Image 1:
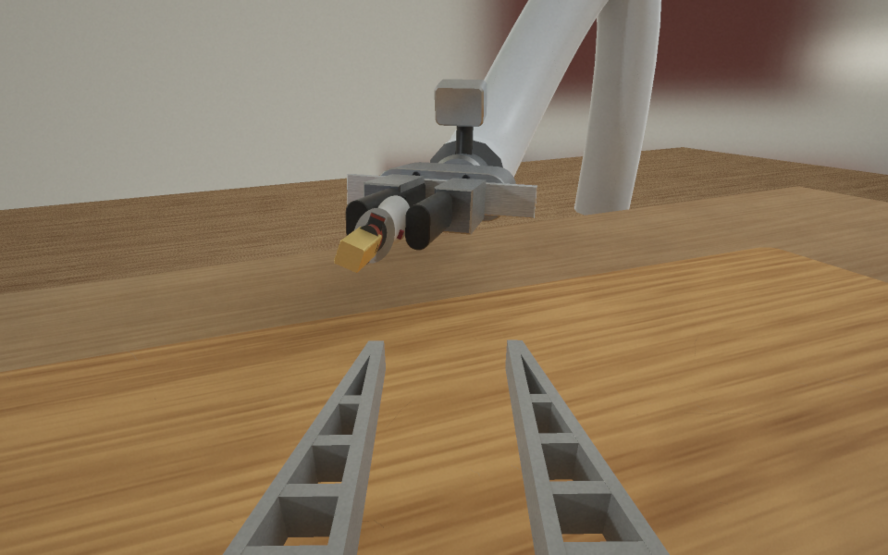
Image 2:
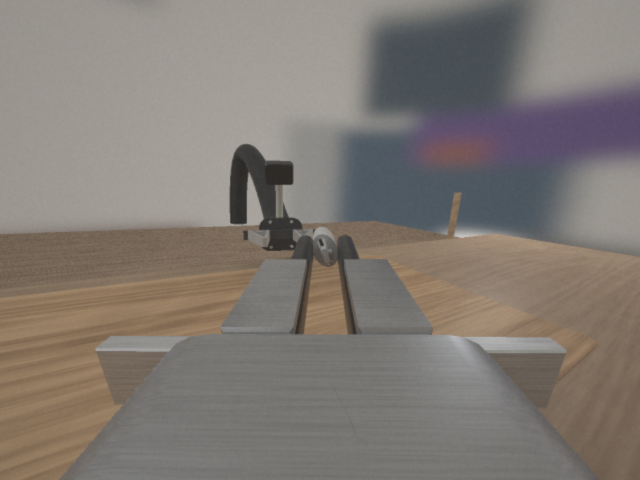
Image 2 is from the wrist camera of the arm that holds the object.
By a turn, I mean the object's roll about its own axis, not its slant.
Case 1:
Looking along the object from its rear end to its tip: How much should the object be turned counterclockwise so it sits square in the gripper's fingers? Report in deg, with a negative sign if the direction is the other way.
-20.1
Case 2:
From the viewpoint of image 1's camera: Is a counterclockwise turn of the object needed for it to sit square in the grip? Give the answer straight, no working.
yes
